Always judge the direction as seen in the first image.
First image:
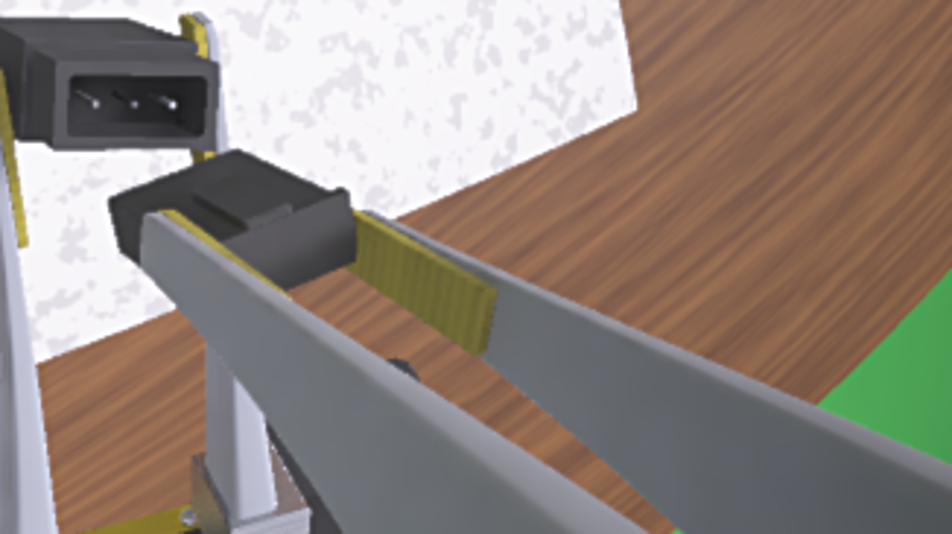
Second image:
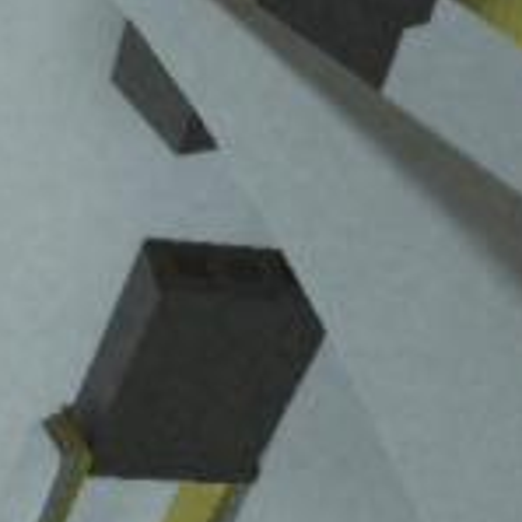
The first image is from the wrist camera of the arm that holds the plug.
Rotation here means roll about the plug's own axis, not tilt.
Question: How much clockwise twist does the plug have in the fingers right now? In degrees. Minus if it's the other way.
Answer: -19
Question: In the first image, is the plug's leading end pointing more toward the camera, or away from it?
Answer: away
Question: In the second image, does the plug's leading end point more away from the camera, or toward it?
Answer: toward
